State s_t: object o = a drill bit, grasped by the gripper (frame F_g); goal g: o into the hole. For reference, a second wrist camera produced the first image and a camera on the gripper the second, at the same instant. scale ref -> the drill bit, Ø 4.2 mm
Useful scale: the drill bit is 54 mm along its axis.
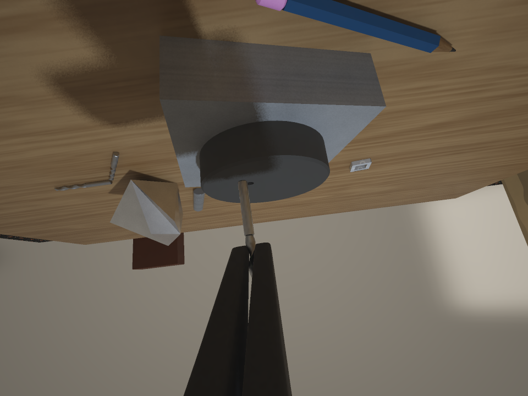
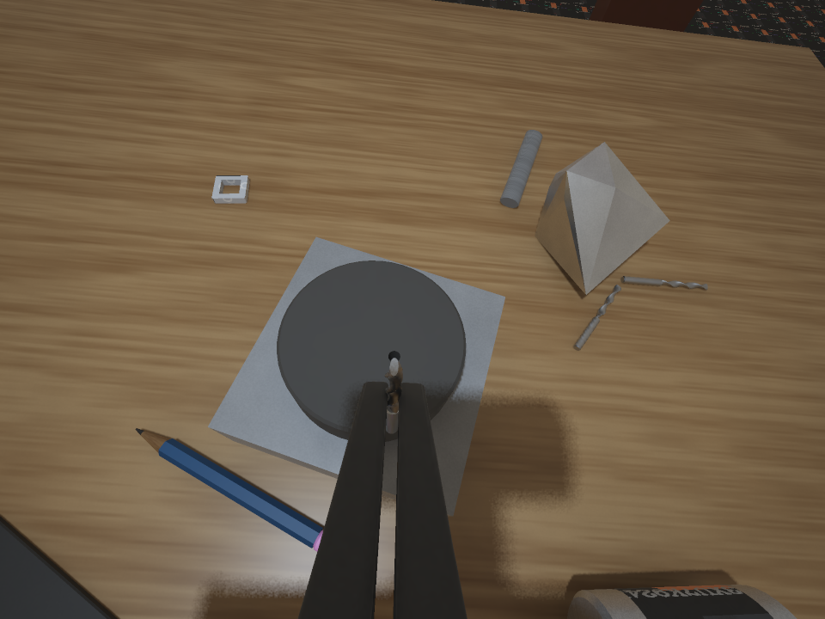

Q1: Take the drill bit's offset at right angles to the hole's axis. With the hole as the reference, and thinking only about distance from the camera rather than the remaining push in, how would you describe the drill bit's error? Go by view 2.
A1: Closer to the camera than the target

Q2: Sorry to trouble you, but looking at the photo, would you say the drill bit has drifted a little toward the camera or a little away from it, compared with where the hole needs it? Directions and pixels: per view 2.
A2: toward

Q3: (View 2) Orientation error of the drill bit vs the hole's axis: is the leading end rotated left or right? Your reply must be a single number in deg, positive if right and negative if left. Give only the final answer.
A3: 2

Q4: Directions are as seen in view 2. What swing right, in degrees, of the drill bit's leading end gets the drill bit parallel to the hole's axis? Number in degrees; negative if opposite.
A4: -2

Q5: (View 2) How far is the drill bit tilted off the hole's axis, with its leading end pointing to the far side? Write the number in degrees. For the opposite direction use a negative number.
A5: -2

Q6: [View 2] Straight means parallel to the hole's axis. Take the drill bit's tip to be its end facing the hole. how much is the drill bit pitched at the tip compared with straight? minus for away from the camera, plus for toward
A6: +2°

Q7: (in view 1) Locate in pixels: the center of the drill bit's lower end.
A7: [242, 181]

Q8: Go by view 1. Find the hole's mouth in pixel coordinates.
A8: [249, 183]

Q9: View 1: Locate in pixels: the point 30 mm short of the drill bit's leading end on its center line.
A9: [251, 249]

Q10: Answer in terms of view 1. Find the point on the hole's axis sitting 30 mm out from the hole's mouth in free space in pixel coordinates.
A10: [255, 236]

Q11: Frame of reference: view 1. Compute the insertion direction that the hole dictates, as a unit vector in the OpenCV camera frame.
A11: [-0.12, -0.95, 0.28]

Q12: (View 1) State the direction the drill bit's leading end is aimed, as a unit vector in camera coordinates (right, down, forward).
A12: [-0.15, -0.96, 0.24]

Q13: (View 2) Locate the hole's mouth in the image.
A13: [394, 356]

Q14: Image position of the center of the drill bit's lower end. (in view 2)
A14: [391, 427]

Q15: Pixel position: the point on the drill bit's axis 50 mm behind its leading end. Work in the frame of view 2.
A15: [393, 373]

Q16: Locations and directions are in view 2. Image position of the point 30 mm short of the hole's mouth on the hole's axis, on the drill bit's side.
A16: [398, 322]

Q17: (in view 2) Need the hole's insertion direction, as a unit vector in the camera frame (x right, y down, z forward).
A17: [-0.08, 0.47, 0.88]

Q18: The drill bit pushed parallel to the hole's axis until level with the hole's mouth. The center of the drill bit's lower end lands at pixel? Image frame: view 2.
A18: [390, 432]

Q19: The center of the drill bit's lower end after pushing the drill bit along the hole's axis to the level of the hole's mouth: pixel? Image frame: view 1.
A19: [240, 162]
